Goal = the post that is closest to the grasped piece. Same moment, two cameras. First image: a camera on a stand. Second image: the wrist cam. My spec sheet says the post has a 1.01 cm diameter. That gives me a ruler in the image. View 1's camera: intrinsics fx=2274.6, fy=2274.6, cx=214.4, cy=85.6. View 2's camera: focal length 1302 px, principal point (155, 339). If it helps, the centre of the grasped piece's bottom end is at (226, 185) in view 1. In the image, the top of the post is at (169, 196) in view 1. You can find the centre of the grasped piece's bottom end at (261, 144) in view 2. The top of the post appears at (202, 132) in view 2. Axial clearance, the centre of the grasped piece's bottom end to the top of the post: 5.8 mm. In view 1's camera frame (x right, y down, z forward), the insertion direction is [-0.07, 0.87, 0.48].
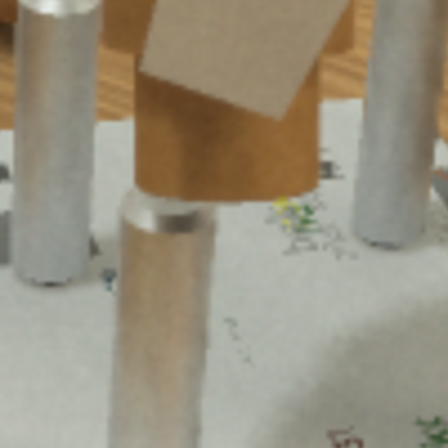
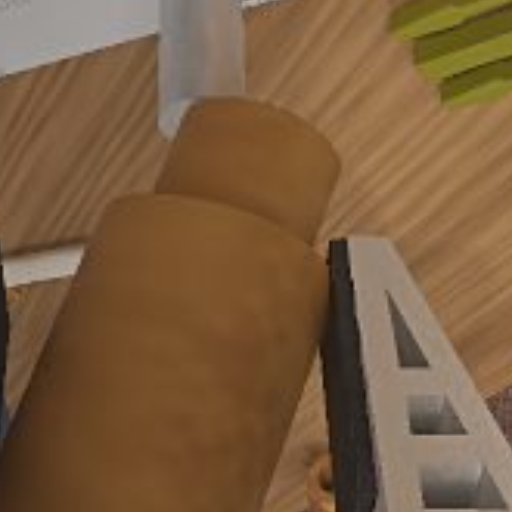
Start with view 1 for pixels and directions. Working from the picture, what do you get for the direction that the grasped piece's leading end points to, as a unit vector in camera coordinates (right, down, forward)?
[0.00, 0.99, 0.14]

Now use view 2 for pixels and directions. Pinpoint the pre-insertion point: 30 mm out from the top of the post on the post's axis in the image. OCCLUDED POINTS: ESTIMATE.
(205, 368)

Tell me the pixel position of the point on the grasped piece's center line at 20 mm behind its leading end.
(199, 304)

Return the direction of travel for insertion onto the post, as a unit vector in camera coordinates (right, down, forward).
[0.00, -0.90, 0.43]

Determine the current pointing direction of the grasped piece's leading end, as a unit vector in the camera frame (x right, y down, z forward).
[0.35, -0.88, 0.31]

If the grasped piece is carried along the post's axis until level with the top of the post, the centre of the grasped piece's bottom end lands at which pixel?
(260, 101)

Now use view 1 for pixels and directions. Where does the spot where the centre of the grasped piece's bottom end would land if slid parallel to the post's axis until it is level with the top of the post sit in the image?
(222, 235)

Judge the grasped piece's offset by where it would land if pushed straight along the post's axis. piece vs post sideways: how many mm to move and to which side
5.6 mm, left

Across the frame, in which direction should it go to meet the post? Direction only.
left

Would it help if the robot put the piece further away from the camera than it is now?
Yes

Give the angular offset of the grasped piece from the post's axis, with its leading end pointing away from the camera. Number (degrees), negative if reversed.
-21

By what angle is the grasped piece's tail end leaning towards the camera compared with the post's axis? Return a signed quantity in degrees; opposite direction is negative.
-21
